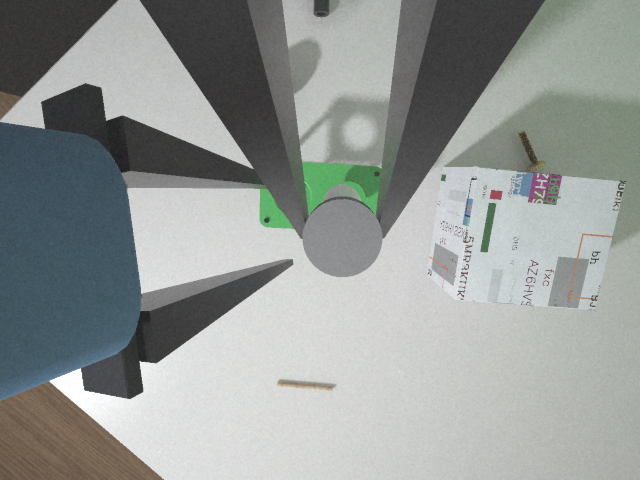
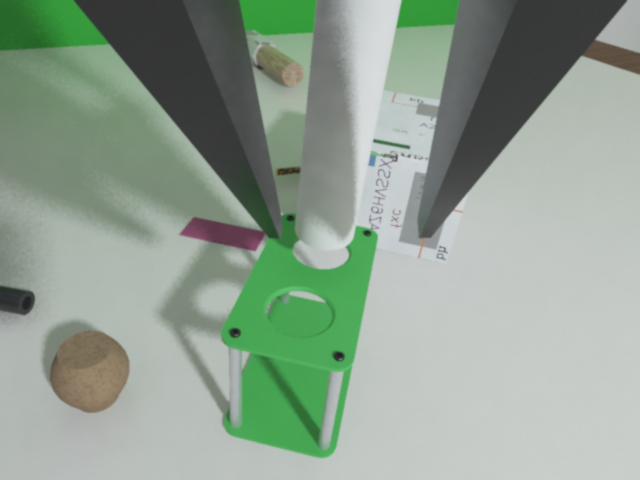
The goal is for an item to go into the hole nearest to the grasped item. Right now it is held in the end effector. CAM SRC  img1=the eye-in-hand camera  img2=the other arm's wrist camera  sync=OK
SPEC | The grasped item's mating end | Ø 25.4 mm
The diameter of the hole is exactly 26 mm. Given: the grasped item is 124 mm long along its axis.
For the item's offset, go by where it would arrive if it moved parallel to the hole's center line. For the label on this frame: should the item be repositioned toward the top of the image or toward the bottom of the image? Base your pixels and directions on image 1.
Top

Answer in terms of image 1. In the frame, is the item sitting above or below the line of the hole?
Below

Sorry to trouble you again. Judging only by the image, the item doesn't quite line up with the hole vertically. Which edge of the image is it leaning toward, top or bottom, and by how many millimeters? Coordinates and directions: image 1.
Bottom, 1 mm

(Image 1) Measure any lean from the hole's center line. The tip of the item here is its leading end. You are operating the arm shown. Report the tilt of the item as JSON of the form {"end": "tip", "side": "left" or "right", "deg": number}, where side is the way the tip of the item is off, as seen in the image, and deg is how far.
{"end": "tip", "side": "right", "deg": 6}

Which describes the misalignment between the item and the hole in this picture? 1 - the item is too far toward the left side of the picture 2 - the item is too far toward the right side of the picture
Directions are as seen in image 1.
1
